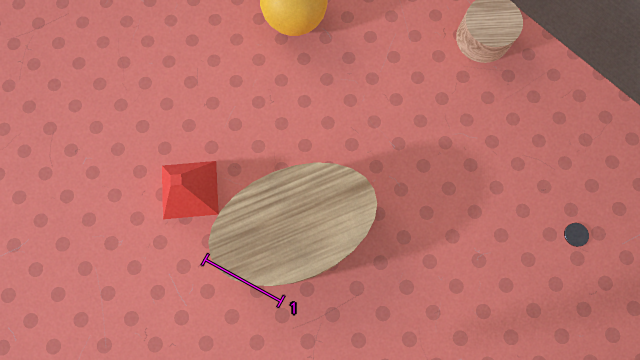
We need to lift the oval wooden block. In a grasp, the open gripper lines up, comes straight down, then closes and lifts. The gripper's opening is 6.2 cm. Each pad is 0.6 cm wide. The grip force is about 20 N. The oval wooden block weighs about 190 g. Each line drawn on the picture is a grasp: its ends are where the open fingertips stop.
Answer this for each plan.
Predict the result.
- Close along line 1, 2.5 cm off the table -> It slips out as the fingers close.
